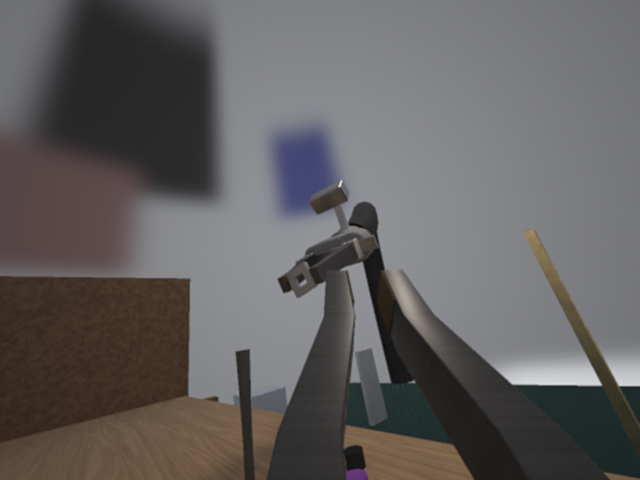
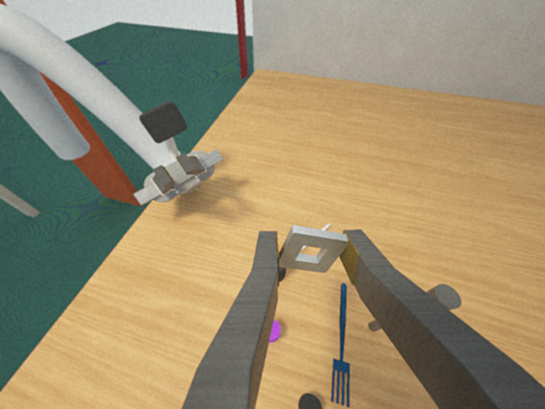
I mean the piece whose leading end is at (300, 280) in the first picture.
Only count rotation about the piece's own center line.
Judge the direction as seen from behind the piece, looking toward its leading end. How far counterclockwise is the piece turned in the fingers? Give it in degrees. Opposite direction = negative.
-15
